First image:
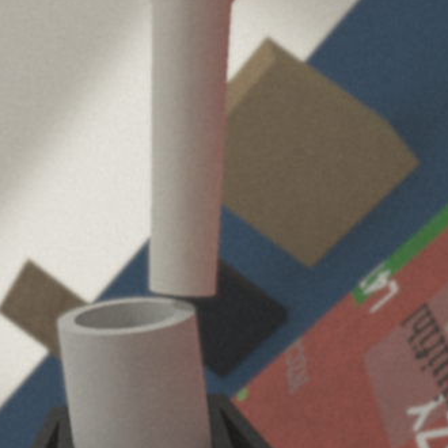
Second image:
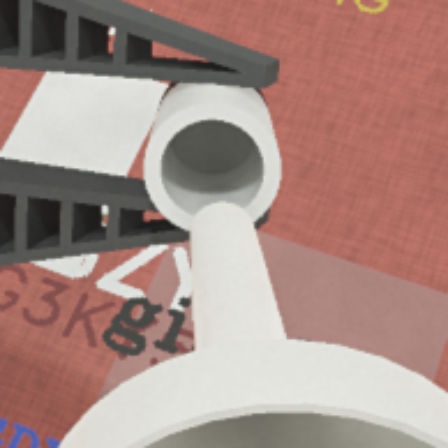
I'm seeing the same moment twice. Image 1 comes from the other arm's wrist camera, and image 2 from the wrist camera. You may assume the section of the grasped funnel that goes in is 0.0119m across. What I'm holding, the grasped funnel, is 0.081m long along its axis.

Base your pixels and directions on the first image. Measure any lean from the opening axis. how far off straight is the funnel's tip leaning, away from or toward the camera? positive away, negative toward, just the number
-4.5°
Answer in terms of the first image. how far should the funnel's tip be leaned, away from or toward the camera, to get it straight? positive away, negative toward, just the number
+4.5°
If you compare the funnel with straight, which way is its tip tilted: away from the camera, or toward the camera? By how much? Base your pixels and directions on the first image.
Toward the camera, 4.5 degrees
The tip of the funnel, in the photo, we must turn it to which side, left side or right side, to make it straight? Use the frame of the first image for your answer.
right
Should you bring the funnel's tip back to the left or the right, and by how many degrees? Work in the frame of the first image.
The right, 9.1°
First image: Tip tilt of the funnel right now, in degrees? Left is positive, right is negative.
+9.1°
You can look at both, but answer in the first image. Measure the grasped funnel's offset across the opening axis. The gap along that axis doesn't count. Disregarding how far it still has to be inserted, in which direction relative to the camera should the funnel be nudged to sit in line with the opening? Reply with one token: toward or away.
toward
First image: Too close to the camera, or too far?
Too far.
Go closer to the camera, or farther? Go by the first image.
Closer.
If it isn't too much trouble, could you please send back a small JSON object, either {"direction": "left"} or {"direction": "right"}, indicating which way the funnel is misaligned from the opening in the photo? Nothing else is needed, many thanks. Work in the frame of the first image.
{"direction": "right"}
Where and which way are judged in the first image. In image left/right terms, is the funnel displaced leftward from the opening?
No
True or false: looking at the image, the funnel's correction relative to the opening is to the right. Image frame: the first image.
False
